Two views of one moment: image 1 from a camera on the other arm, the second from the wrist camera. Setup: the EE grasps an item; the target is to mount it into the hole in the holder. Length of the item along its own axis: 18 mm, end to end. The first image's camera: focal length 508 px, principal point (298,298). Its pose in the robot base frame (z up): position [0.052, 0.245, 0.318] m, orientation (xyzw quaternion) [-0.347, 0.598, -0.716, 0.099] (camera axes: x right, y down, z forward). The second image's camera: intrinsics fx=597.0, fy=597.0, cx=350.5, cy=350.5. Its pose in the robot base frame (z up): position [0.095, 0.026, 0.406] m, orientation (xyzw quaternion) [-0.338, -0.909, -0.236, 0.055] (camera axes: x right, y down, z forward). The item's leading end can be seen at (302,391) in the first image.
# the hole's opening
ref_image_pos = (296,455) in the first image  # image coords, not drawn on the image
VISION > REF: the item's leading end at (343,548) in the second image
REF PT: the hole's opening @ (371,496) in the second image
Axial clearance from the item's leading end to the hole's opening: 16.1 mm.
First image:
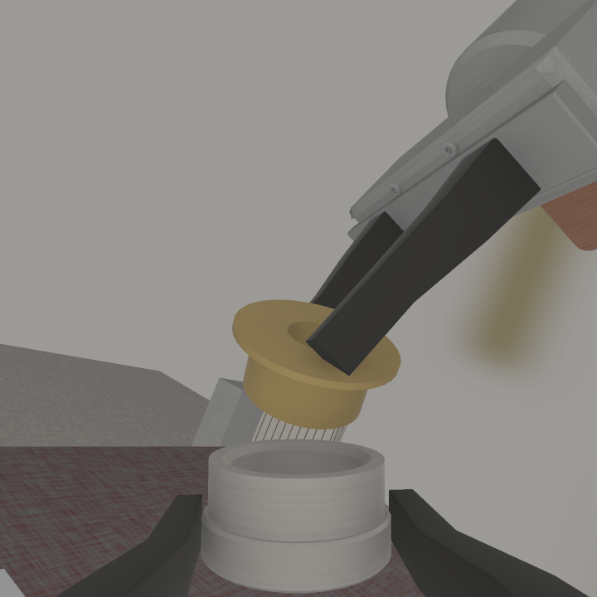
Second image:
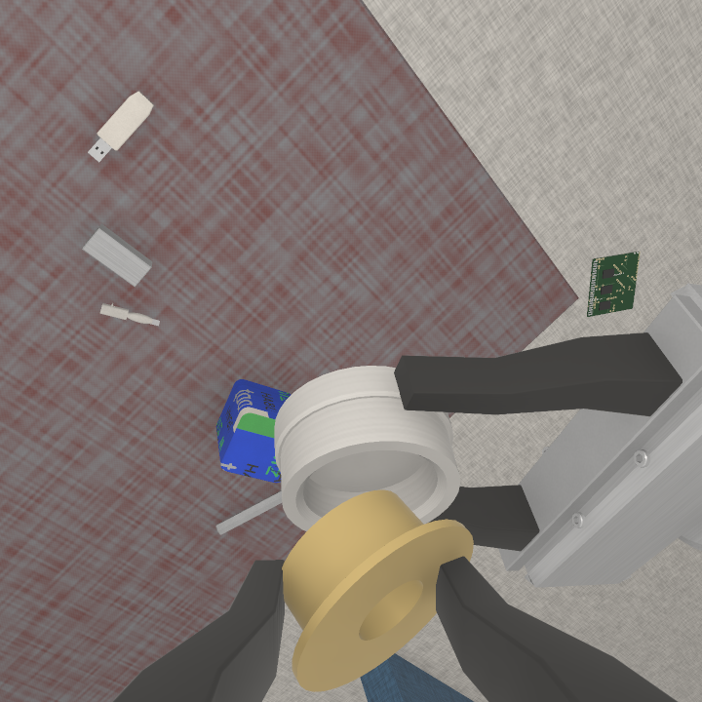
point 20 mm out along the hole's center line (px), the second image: (383,569)
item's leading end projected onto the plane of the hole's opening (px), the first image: (302,447)
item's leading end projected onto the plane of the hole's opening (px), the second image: (337,488)
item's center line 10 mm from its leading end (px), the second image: (369,580)
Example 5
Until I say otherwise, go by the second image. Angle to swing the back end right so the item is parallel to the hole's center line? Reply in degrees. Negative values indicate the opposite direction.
-29
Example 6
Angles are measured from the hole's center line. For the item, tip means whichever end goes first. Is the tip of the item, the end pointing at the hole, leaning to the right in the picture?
No
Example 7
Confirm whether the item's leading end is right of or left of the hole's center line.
left
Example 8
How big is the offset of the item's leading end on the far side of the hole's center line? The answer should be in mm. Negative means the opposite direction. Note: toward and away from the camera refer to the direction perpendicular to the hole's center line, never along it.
-5.5
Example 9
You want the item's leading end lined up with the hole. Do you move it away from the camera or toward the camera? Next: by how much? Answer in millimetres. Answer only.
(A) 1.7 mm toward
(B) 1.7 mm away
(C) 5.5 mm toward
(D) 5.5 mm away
D
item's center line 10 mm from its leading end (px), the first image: (310,361)
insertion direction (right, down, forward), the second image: [-0.11, -0.70, 0.71]
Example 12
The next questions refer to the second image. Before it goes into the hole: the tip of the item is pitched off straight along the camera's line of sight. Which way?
Away from the lens
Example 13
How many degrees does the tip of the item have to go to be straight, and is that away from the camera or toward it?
2°, toward the camera
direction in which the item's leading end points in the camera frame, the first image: [-0.23, 0.91, 0.35]
